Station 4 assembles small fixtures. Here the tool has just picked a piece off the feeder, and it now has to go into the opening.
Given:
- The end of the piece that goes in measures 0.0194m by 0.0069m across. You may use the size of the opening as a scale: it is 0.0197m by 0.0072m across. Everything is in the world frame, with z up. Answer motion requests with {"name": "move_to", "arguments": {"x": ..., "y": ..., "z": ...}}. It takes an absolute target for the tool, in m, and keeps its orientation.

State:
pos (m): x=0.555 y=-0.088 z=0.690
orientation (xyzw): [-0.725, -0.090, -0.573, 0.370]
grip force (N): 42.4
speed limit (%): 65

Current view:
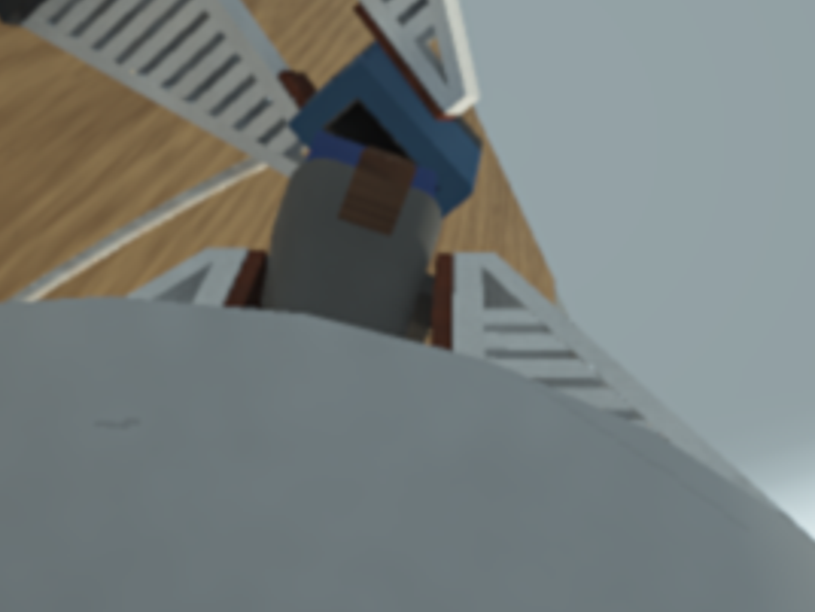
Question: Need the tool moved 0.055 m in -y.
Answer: {"name": "move_to", "arguments": {"x": 0.555, "y": -0.143, "z": 0.690}}
